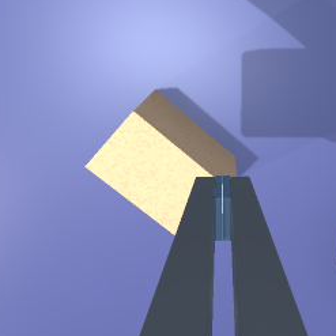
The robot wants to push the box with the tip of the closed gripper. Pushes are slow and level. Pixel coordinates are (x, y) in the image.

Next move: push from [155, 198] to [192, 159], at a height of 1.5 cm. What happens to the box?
It slides, and turns counterclockwise by about 40° (seen from above).
